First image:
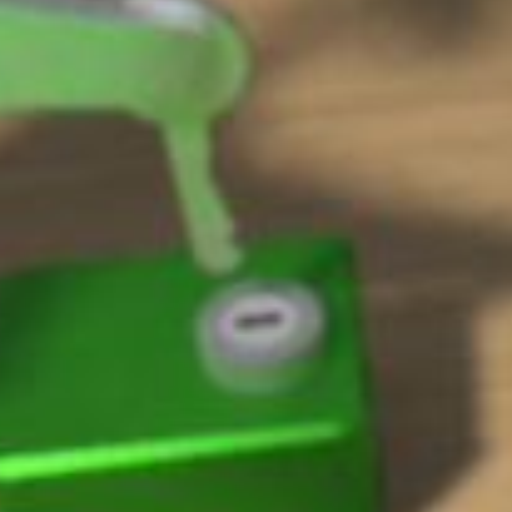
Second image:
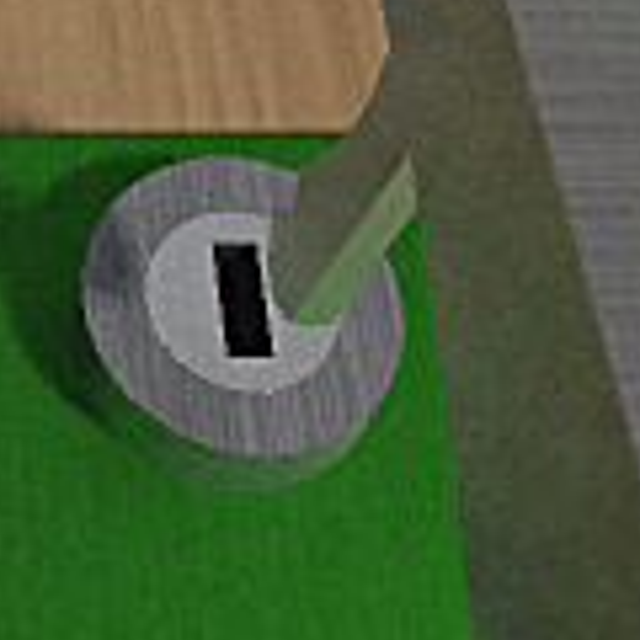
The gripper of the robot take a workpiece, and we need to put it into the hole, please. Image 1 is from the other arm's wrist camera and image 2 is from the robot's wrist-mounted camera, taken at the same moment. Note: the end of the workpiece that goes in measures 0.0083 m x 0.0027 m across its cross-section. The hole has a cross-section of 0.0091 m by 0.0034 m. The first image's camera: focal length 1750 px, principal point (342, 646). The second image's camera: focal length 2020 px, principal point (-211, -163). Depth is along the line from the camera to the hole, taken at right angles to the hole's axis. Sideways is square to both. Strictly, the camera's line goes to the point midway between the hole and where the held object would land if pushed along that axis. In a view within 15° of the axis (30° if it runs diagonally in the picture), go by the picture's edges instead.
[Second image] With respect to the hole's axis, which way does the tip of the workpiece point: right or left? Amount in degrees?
4° left
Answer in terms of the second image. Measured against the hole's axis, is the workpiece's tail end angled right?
Yes
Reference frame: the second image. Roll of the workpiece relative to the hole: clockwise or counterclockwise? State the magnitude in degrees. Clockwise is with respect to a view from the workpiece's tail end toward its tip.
0°
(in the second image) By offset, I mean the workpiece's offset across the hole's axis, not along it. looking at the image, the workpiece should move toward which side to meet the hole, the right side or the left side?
the left side
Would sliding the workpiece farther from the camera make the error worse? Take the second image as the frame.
No
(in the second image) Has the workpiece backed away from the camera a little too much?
No
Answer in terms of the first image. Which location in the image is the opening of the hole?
(259, 320)
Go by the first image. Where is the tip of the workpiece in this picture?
(223, 266)
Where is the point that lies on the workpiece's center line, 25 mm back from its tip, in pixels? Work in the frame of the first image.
(196, 155)
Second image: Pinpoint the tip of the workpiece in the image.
(288, 282)
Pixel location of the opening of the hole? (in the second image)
(242, 299)
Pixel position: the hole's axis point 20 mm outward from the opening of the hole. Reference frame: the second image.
(297, 172)
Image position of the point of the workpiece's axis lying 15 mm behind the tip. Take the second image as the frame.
(353, 186)
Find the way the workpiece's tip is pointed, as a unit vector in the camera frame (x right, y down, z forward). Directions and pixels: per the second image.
[-0.07, 0.57, 0.82]
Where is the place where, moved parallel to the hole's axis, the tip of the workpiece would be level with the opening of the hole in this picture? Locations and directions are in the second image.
(251, 361)
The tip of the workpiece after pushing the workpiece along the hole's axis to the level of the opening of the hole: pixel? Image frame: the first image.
(233, 324)
